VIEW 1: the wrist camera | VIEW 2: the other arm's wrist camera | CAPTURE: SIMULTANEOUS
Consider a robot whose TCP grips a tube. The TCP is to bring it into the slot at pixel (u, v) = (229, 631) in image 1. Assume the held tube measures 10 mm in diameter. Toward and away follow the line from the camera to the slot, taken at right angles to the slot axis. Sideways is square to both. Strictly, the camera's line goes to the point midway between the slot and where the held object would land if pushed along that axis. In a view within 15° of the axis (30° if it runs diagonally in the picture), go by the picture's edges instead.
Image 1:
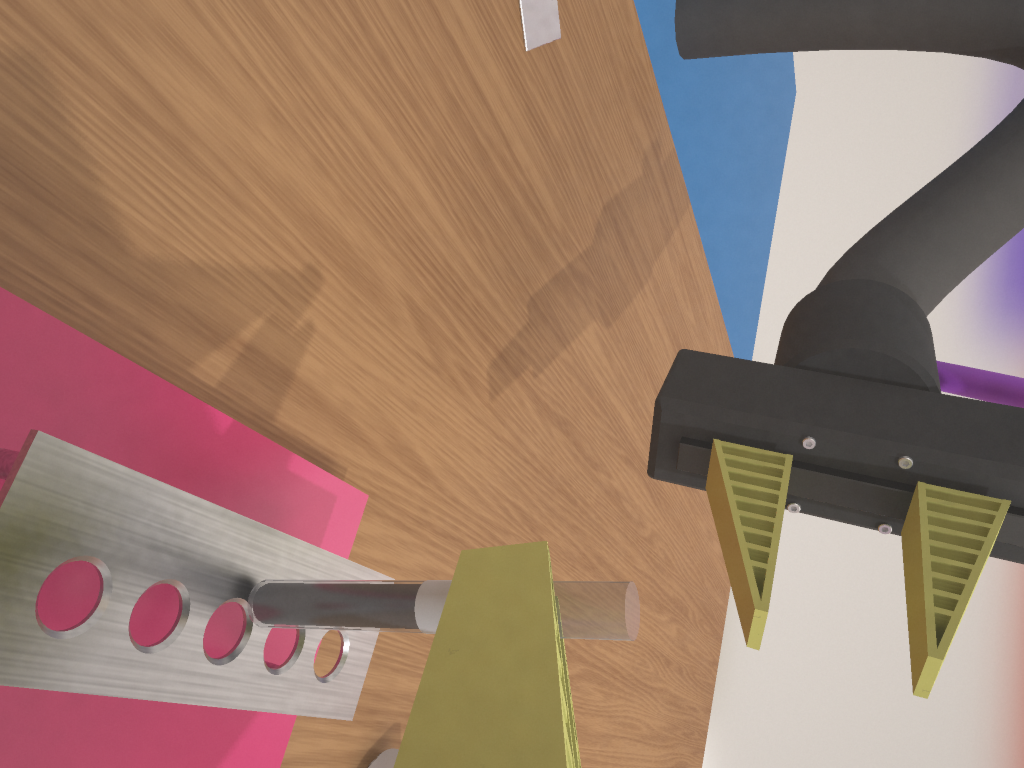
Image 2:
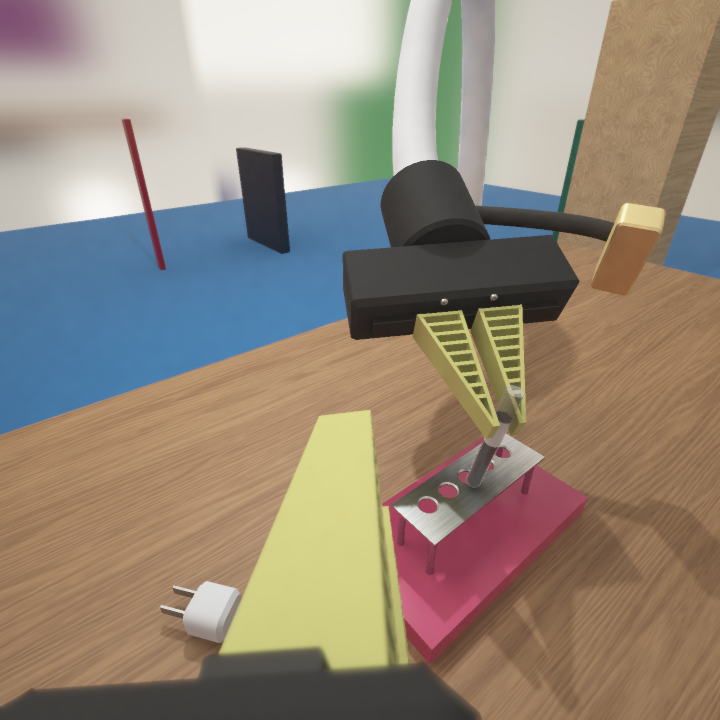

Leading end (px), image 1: [262, 603]
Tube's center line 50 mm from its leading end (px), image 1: [468, 607]
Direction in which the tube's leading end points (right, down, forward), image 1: [-0.92, 0.09, 0.39]
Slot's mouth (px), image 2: [467, 476]
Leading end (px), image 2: [472, 482]
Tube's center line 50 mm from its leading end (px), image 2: [496, 430]
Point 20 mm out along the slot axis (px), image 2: [471, 454]
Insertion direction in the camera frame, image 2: [0.01, 0.86, 0.51]
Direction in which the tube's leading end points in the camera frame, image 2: [-0.13, 0.78, 0.61]
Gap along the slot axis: 0.27 cm
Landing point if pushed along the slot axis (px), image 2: [472, 484]
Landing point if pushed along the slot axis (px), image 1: [252, 600]

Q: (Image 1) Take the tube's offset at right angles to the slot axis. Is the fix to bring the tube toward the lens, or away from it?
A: Toward the lens, 3.6 mm.

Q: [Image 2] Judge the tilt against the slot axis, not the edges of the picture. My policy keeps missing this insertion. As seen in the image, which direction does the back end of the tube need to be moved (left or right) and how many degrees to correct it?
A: Left, 9.7 degrees

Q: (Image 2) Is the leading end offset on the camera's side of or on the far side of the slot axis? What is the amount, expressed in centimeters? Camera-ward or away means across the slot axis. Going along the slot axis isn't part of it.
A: Camera's side, 0.70 cm

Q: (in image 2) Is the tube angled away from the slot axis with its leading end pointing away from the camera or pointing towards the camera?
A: Away

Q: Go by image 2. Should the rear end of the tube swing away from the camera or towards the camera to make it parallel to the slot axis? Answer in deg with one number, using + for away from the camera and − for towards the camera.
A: 4.1
